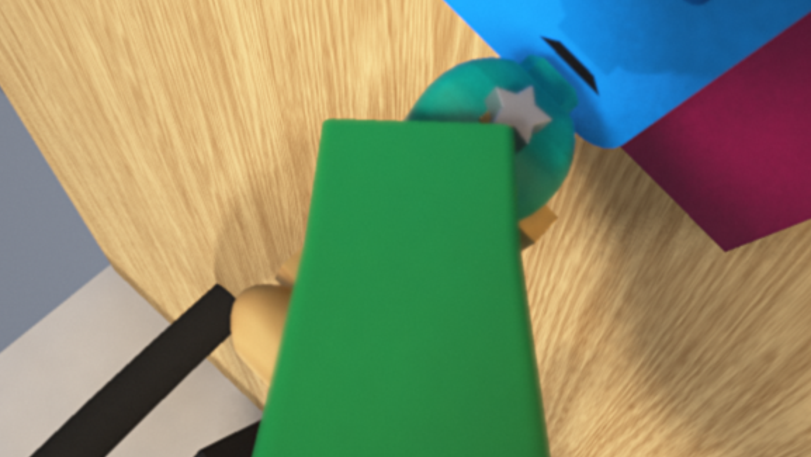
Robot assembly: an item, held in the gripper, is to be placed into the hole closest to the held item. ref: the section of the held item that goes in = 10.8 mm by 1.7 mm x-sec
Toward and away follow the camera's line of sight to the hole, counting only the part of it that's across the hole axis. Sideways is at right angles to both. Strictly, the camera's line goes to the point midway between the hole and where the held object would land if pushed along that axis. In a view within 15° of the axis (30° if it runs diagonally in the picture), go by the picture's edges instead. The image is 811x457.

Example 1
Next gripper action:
It's lined up and straight, so slide it straight in.

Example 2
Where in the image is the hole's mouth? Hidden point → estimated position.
(572, 62)

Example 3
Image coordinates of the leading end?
(557, 75)

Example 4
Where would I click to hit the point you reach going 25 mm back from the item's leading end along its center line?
(453, 178)

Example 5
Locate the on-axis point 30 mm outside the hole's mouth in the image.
(449, 183)

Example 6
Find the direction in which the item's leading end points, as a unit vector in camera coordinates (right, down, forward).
[0.63, -0.60, 0.49]

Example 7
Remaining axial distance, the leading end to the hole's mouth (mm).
4.0 mm

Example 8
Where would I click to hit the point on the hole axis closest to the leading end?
(558, 76)

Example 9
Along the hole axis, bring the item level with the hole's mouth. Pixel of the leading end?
(572, 61)
